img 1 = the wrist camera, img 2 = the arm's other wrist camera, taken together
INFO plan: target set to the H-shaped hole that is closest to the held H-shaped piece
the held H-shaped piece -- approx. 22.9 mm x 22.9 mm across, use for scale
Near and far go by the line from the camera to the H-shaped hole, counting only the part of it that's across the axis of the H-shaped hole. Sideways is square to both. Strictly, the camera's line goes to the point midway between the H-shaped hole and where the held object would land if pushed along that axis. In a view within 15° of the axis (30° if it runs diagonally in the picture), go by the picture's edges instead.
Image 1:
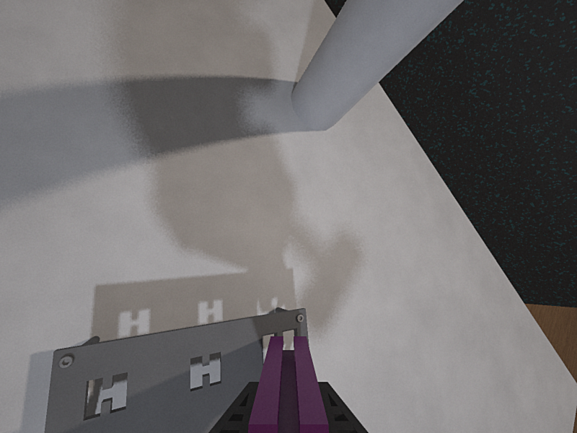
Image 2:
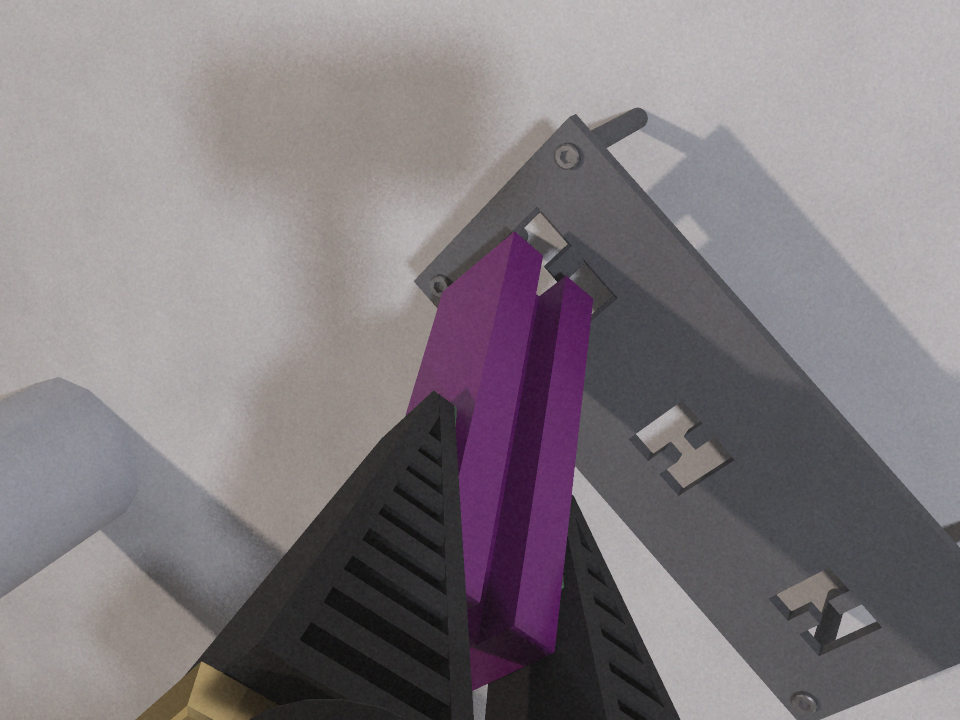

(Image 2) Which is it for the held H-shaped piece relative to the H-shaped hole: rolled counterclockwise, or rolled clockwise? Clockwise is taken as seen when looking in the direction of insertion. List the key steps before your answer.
Across its tip, its midline runs from (477, 262) to (555, 326)
Matched to the H-shaped hole, that would run from (474, 264) to (558, 324)
So it's rolled about 5° clockwise
Answer: Clockwise
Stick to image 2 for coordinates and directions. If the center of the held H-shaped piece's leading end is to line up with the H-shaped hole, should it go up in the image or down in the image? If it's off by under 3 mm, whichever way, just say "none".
none
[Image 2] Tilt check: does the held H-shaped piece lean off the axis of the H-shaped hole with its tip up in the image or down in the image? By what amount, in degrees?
Up, 24°
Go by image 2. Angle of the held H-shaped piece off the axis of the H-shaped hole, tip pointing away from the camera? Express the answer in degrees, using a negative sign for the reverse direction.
+2
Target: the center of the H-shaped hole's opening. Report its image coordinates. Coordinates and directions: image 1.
(281, 352)
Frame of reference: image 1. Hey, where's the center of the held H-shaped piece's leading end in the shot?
(288, 355)
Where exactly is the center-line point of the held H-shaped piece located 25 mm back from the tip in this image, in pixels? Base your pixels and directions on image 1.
(288, 373)
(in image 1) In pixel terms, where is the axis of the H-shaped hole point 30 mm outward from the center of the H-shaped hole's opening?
(301, 368)
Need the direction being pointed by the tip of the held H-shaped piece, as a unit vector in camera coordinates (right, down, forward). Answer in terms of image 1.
[0.00, 0.20, 0.98]
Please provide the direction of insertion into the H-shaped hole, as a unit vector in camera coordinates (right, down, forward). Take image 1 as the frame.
[-0.40, 0.22, 0.89]
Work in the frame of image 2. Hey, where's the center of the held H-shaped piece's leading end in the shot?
(517, 295)
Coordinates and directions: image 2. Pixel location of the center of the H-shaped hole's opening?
(538, 287)
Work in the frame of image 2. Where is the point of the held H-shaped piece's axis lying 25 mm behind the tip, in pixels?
(501, 372)
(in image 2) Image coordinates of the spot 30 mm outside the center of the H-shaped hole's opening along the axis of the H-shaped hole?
(475, 336)
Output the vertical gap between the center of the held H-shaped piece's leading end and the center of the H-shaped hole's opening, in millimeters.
8.5 mm
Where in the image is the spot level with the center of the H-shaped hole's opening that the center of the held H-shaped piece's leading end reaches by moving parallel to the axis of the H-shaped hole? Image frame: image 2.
(533, 282)
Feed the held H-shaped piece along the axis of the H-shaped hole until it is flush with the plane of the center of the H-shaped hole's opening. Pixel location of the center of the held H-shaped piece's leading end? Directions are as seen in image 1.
(283, 351)
